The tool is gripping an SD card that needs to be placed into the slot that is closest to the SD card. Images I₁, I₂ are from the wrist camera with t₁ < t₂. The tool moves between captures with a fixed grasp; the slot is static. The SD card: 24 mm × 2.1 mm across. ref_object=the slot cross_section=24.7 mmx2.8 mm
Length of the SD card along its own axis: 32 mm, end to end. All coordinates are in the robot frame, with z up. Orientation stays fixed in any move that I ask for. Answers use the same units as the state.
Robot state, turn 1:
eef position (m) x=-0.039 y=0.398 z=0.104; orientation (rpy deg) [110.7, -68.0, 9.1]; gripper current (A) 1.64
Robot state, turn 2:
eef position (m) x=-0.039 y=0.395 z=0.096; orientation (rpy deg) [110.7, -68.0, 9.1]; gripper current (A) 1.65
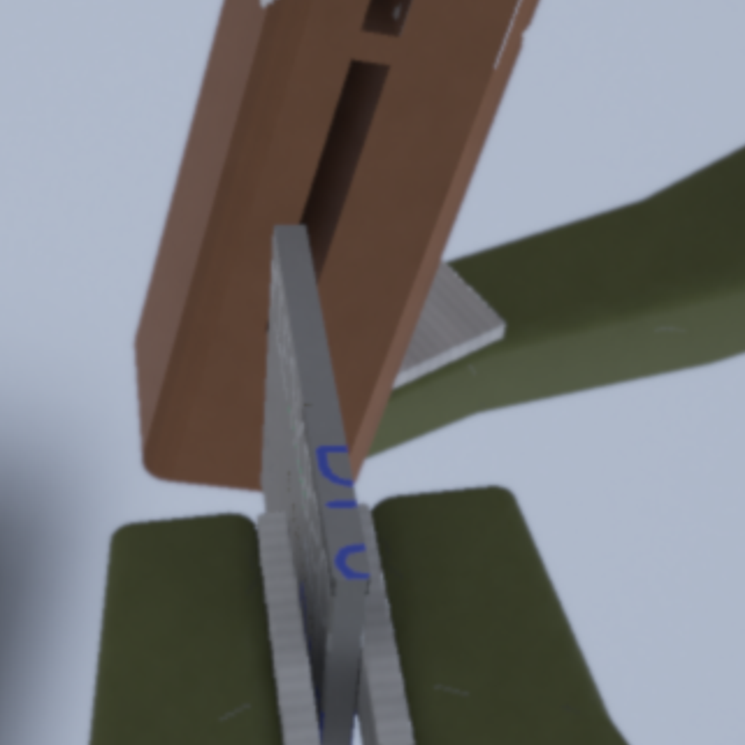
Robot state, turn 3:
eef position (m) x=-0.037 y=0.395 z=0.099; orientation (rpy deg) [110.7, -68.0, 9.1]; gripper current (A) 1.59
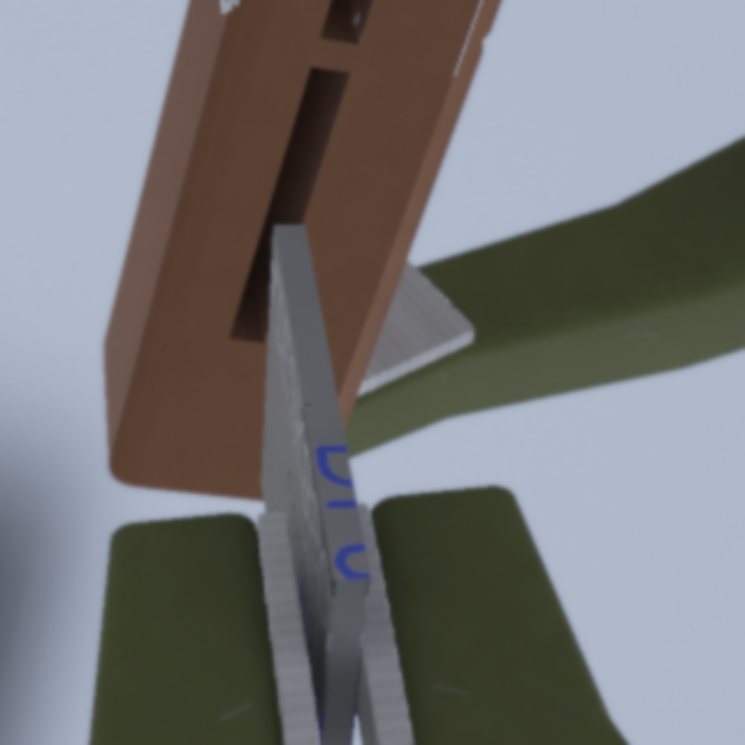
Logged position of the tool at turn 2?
x=-0.039 y=0.395 z=0.096
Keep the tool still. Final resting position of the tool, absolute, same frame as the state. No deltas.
x=-0.037 y=0.395 z=0.099
